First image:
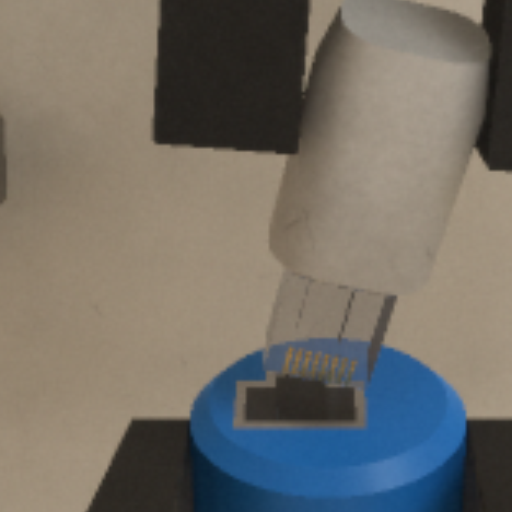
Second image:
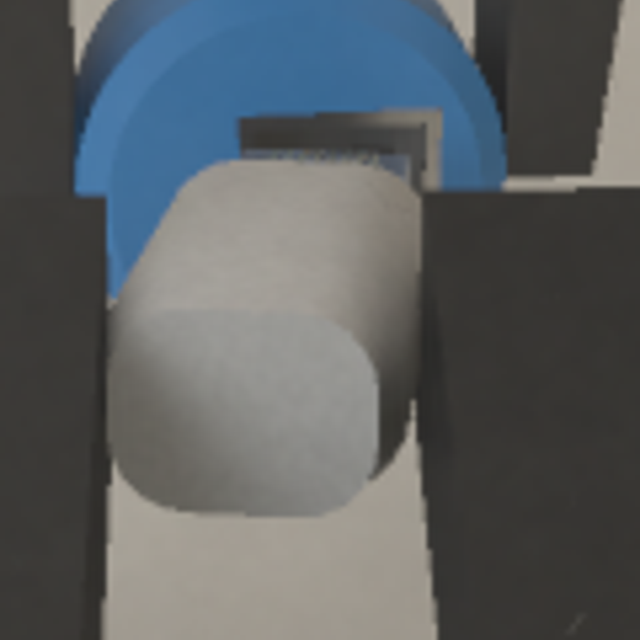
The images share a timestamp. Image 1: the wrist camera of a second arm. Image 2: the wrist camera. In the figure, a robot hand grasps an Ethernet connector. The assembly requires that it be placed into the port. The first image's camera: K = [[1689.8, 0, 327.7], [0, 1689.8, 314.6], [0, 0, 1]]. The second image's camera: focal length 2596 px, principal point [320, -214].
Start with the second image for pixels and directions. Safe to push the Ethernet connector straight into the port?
Not yet. Swing the Ethernet connector's back end 11.0° right and 10.2° away from the camera, pivoting on its tip. Move the Ethernet connector 1.4 mm right and 1.4 mm away from the camera. Then slide it straight in.

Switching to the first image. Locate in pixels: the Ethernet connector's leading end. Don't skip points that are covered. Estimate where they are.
[315, 363]

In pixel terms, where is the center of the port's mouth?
[300, 404]

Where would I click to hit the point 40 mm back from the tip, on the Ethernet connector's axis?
[410, 46]

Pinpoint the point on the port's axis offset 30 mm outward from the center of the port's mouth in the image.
[297, 161]

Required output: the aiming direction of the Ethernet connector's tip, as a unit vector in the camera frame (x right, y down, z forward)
[-0.24, 0.78, 0.57]

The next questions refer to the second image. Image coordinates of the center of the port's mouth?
[340, 175]

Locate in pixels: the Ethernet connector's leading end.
[327, 196]

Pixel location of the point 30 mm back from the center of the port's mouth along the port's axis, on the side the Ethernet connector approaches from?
[406, 358]

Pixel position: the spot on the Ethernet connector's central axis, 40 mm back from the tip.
[246, 400]

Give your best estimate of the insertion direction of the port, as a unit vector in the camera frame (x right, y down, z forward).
[-0.13, -0.23, 0.97]

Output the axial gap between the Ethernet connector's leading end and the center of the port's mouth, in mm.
5.9 mm

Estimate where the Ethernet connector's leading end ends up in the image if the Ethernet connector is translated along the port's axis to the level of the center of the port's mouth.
[316, 165]

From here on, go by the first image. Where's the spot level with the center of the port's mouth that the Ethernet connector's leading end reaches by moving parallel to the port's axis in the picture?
[315, 408]

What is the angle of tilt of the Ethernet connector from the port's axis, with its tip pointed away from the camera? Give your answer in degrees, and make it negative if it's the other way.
6.4
